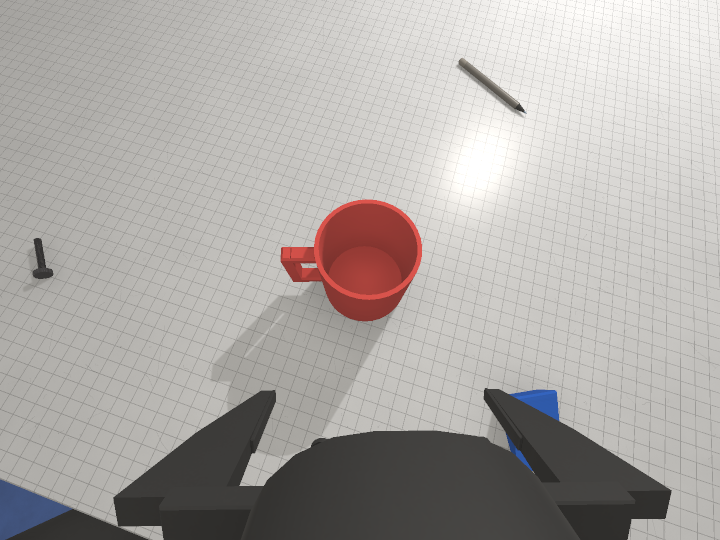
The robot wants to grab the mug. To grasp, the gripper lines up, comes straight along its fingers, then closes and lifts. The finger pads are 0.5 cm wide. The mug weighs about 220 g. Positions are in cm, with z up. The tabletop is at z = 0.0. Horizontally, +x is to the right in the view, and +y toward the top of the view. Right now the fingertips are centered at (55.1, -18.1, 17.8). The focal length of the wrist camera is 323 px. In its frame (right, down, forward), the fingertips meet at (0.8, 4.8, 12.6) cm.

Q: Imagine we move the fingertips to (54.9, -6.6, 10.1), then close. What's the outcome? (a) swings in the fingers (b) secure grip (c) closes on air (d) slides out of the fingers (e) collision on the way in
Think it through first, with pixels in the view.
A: Open fingertips: (311, 220) and (423, 220)
Their height above the table: 10.1 cm
Way in: clear.
Between the pads: nothing. They close 1.2 cm short of it.
Answer: c

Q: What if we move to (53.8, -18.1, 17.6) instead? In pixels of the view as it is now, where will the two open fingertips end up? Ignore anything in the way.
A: (245, 394) and (451, 393)

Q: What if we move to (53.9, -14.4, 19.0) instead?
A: (247, 292) and (454, 291)

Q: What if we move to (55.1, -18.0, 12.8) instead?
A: (297, 387) and (448, 386)

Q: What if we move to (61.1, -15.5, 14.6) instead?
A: (413, 336) and (571, 336)

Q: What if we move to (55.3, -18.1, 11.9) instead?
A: (304, 390) and (447, 389)

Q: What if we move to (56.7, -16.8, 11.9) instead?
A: (330, 365) and (471, 365)

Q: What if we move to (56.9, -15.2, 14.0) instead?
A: (331, 332) and (484, 331)
